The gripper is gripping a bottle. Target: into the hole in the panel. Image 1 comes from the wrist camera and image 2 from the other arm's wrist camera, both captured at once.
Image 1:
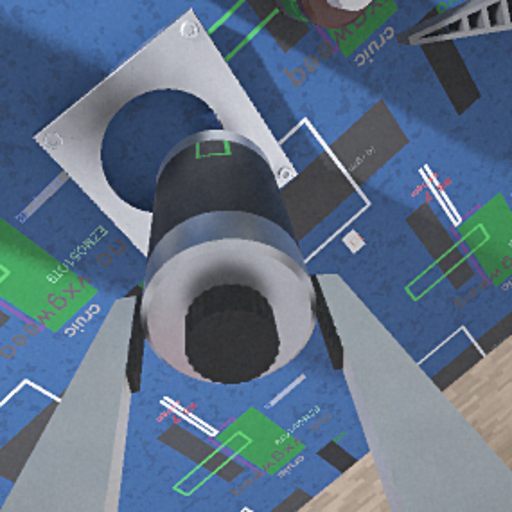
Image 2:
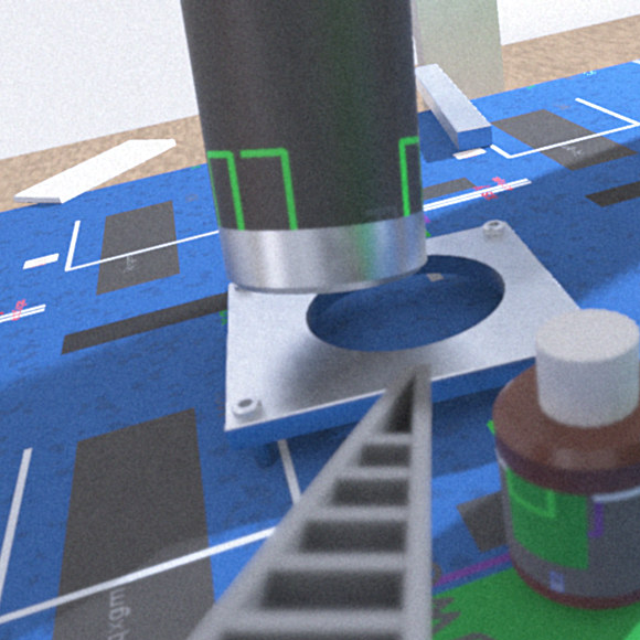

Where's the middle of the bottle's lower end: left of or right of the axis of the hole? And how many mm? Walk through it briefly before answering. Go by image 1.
Leading end at (215, 185), hole at (165, 154)
Gap along the axis ≈ 15.9 mm
Pushed straight in, it lands at (205, 172)
Its miss has a component of 39.3 px right
Scale that way ≈ 2.2 px/mm
Offset = 39.3 / 2.2 = 17.9 mm
Answer: 17.9 mm right

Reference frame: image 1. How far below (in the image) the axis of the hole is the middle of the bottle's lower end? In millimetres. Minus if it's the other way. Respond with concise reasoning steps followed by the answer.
Leading end at (215, 185), hole at (165, 154)
Gap along the axis ≈ 15.9 mm
Pushed straight in, it lands at (205, 172)
Its miss has a component of 22.4 px down in the image
Scale that way ≈ 2.15 px/mm
Offset = 22.4 / 2.15 = 10.4 mm
Answer: 10.4

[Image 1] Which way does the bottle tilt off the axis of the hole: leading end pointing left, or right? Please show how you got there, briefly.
Leading end at (215, 185)
50 mm back along its center line: (221, 241)
If it were straight, that would be at (255, 237)
The difference has a component of 33.5 px left
At about 2.71 px/mm, that's 33.5 / 2.71 = 12.4 mm
Its rear end leans asin(12.4 / 50) = 14° that way, so its leading end points right
Answer: Right

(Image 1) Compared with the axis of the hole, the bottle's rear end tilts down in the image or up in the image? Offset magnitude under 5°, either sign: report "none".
none
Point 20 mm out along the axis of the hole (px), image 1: (176, 170)
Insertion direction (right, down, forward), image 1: [-0.28, -0.46, 0.84]
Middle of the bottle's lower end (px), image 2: (328, 273)
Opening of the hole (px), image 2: (404, 298)
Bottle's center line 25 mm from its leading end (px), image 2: (316, 169)
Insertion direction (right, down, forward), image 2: [0.15, 0.80, 0.59]
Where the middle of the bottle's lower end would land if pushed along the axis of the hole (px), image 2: (342, 328)
